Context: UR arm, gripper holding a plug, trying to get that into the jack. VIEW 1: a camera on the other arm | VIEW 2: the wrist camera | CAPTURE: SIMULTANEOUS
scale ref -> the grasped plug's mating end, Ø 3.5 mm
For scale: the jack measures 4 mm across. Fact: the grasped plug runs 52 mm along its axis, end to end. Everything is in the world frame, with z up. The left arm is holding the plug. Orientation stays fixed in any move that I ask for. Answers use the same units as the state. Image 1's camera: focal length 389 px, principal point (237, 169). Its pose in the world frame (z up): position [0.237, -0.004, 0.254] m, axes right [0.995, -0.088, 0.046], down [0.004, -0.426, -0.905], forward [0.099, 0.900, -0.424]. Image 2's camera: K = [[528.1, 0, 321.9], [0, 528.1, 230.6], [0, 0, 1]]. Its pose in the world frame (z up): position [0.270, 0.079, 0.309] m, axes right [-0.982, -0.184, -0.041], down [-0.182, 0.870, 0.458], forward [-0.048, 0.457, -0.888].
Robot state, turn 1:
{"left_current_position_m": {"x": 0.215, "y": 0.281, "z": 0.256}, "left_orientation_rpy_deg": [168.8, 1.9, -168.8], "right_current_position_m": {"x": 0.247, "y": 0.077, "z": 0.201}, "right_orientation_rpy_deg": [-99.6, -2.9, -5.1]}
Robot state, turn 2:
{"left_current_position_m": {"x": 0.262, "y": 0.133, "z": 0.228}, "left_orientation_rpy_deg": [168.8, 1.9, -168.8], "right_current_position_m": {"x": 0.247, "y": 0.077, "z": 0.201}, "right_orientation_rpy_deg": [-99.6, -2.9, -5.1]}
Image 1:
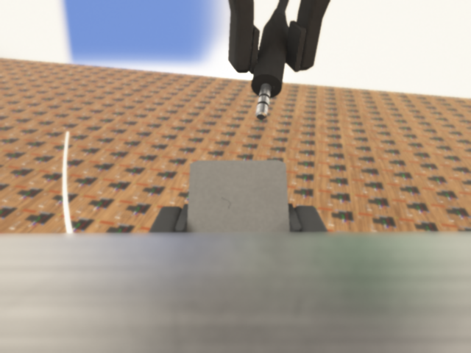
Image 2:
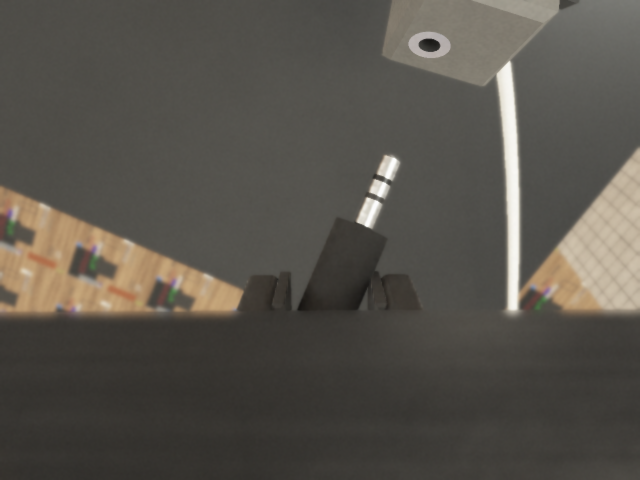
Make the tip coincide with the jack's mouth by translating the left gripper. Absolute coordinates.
{"x": 0.259, "y": 0.115, "z": 0.216}

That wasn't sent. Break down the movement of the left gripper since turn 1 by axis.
{"x": 0.047, "y": -0.148, "z": -0.028}

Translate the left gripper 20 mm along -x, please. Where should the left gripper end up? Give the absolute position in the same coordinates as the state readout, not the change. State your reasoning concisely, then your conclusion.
Now at {"x": 0.262, "y": 0.133, "z": 0.228}
Move by {"x": -0.020, "y": 0.000, "z": 0.000}
x: 0.262 - 0.020 = 0.242
y: 0.133 + 0.000 = 0.133
z: 0.228 + 0.000 = 0.228
=> {"x": 0.242, "y": 0.133, "z": 0.228}
